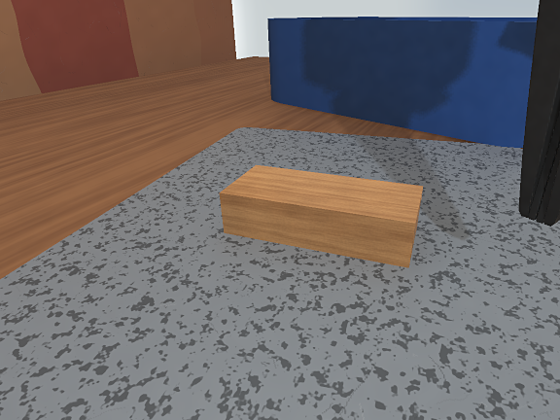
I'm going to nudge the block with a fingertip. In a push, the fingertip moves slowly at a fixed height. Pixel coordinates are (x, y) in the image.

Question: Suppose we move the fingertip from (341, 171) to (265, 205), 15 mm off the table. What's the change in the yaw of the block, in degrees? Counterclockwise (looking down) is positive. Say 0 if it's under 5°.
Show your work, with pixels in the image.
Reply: In the image, it goes mostly left.
The center of mass is at (322, 209). Projected to the push's height, it's at (322, 199).
The push's line passes above the center of mass.
Pushing left, above the center of mass, turns it counterclockwise.
Answer: 42
